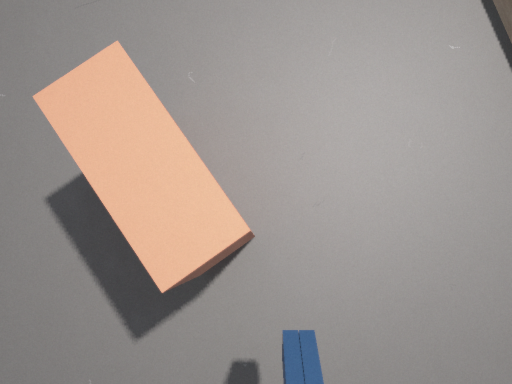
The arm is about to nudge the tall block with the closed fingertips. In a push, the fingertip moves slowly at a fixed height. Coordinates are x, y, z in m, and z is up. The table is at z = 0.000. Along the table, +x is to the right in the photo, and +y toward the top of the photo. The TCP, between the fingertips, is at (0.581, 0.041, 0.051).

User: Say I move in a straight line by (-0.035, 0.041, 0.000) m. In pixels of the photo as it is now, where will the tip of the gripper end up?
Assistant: (181, 203)

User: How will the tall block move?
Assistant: It slides along with almost no turn.

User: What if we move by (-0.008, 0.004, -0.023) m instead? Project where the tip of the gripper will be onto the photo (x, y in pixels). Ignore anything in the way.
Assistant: (269, 316)
